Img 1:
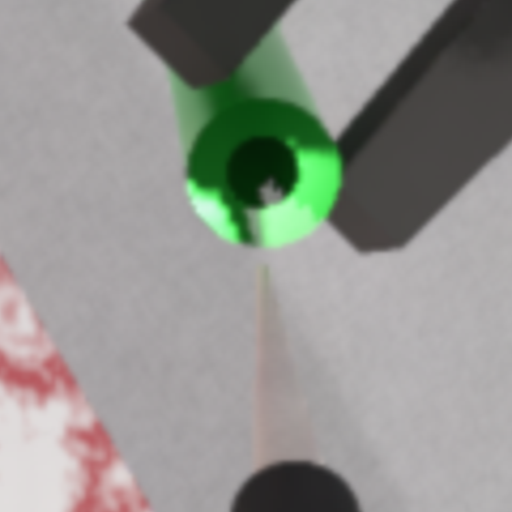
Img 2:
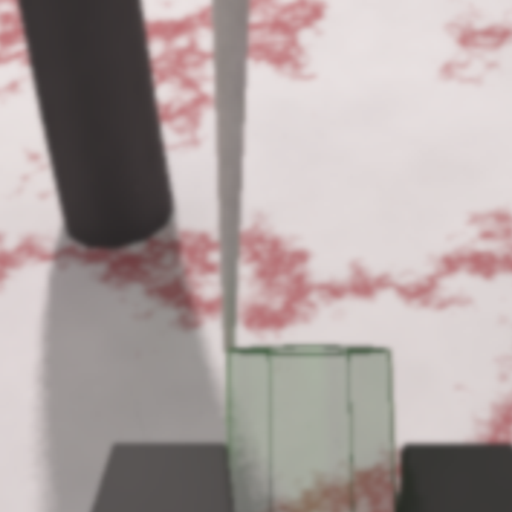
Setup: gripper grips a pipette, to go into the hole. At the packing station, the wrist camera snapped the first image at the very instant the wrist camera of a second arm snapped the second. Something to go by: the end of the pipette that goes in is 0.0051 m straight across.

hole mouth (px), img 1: [263, 172]
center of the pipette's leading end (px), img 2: [229, 352]

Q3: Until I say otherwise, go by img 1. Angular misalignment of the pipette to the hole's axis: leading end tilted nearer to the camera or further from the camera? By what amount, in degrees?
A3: 0°
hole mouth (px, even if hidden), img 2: [308, 350]
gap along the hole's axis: 0.2 mm
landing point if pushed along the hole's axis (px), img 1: [262, 268]
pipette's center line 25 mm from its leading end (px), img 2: [230, 56]
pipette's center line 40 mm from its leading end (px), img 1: [285, 446]

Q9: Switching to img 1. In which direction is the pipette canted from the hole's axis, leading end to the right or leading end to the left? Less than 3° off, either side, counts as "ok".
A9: ok
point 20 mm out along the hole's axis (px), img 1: [283, 235]

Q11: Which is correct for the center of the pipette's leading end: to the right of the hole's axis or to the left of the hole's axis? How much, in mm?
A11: left, 2.3 mm
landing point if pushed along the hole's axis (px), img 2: [229, 355]
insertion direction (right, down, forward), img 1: [0.02, -0.18, 0.98]

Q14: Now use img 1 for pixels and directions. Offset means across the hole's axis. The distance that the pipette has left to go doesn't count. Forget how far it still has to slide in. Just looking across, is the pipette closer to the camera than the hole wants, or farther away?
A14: farther away

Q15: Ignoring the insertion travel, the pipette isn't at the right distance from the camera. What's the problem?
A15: It's too far from the camera.
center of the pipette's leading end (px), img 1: [262, 269]
